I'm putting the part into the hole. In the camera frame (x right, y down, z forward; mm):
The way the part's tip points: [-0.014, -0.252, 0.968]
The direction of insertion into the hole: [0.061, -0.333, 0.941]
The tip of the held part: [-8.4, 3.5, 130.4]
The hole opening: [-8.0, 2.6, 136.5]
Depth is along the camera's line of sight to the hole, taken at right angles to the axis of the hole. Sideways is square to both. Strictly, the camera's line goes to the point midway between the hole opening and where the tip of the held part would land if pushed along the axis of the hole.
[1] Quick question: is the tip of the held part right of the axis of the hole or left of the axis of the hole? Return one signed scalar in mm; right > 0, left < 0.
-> -0.4

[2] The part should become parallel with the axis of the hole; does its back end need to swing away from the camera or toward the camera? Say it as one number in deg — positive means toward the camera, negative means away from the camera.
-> -6

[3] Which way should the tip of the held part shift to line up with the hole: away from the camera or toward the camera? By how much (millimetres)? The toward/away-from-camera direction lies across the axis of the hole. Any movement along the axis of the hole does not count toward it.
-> Away, 1.0 mm

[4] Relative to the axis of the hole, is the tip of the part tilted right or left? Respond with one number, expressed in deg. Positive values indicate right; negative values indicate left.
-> -2
